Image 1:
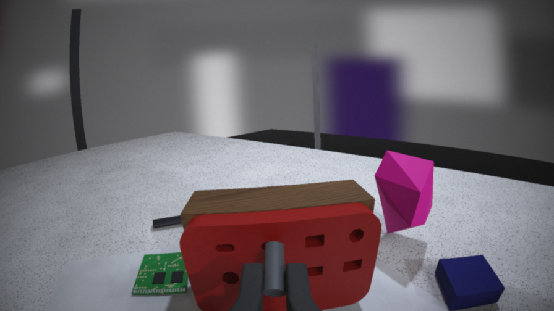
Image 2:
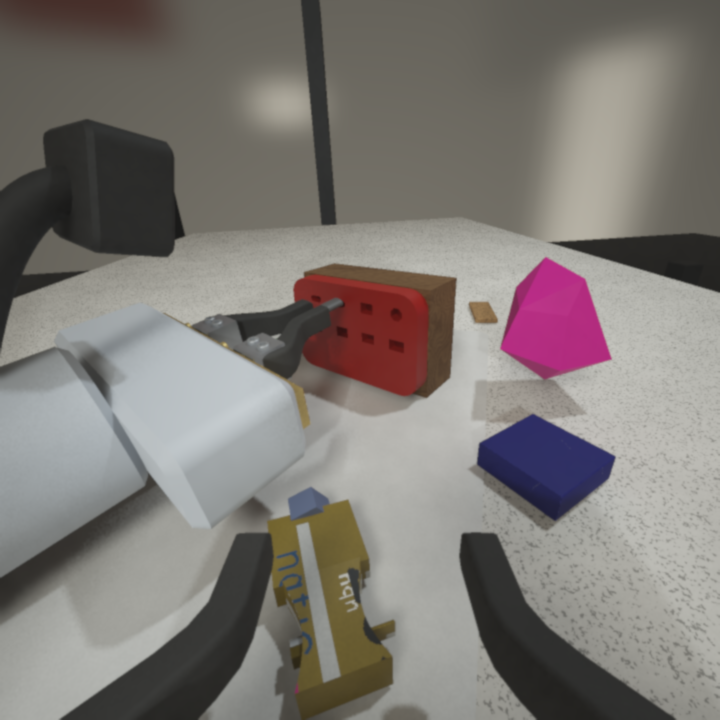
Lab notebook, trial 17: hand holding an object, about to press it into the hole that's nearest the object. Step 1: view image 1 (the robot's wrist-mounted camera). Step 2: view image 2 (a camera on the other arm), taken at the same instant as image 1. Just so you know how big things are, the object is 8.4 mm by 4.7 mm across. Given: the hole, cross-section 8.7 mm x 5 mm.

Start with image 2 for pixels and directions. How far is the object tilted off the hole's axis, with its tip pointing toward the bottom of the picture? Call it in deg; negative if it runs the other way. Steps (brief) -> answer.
Tip at [338, 301]
10 mm back along its center line: [326, 307]
If it were straight, that would be at [327, 306]
The difference has a component of 1.1 px toward the bottom of the picture
At about 1.71 px/mm, that's 1.1 / 1.71 = 0.6 mm
Its rear end leans asin(0.6 / 10) = 3° that way, so its tip points toward the top of the picture
So: -3

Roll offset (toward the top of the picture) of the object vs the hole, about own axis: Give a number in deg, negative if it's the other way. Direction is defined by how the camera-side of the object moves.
-9

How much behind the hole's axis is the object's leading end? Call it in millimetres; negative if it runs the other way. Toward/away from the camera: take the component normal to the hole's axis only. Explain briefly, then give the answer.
Image 2: tip at [338, 301], hole at [339, 303]
Image 1: tip at [274, 245], hole at [270, 245]
Let g be the gap along the axis, d the offset away from image 2's camera, and s the offset downward in image 2
s ≈ -1.4 mm
In image 2 it looks 0.5 mm out along the axis: 0.71 g + 0.7 d = 0.5
In image 1 it looks 1.9 mm across the axis (right is positive): -0.92 d + 0.38 s = 1.9
Solving: g = 3.3 mm, d = -2.6 mm
So: -2.6

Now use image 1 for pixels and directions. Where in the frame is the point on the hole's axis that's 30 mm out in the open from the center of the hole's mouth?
[275, 291]

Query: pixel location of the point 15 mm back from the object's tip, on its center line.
[274, 269]

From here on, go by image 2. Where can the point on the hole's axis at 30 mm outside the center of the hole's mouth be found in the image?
[304, 317]

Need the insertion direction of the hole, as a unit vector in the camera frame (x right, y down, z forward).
[0.63, -0.37, 0.69]

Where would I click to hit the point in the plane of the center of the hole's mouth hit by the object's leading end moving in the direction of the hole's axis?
[341, 300]

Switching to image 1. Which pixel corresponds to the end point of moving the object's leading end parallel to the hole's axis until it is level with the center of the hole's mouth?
[274, 241]

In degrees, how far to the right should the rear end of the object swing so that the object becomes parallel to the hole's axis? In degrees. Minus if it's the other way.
5
